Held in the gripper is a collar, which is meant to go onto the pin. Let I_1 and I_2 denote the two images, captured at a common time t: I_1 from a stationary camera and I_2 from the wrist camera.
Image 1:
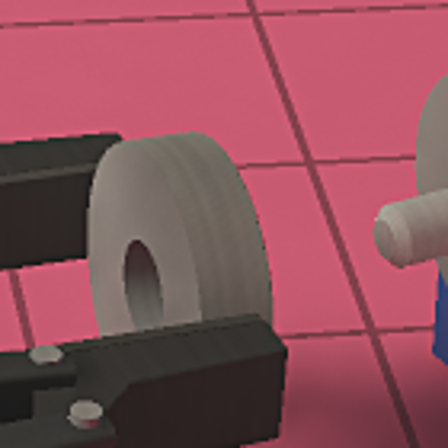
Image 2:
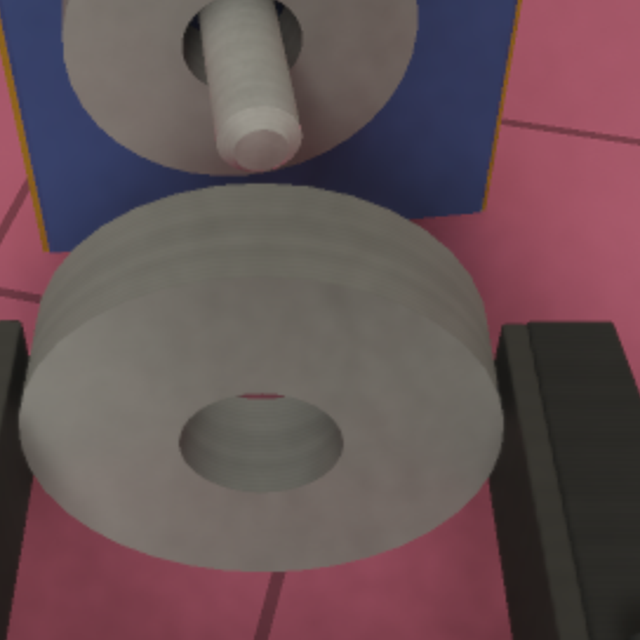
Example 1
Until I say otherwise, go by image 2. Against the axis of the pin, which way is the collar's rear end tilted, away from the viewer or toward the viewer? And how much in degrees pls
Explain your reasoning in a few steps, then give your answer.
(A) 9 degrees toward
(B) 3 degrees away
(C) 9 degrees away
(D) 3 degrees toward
If it were straight, the collar would be seen about 52° from end-on
It's seen about 49° from end-on
Its rear end leans 52 - 49 = 3° toward the viewer, so its leading end points away from the viewer
Final answer: D
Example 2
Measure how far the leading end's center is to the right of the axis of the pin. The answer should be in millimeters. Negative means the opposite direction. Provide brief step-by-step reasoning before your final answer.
Leading end at x=261, y=351, pin at x=261, y=150
Gap along the axis ≈ 28.1 mm
Pushed straight on, it lands at x=233, y=160
Its miss has a component of 29.4 px to the left
Scale that way ≈ 8.74 px/mm
Offset = 29.4 / 8.74 = 3.4 mm
Final answer: -3.4
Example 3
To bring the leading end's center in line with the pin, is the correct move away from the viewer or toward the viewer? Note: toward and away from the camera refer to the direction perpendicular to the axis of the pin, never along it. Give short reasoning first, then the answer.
Image 2: leading end at x=261, y=351, pin at x=261, y=150
Image 1: leading end at x=214, y=279, pin at x=383, y=239
Let g be the gap along the axis, d the offset away from image 2's camera, and s the offset to the right in image 2
s ≈ -3.4 mm
In image 2 it looks 19.5 mm out along the axis: 0.67 g + 0.74 d + 0.01 s = 19.5
In image 1 it looks -1.0 mm across the axis (down is positive): 0.87 d + 0.49 s = -1.0
Solving: g = 28.3 mm, d = 0.8 mm
Final answer: toward
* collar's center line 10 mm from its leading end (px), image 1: x=152, y=288
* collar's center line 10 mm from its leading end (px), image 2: x=261, y=431
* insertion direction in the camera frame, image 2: [-0.12, -0.74, 0.66]
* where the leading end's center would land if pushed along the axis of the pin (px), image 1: x=372, y=236
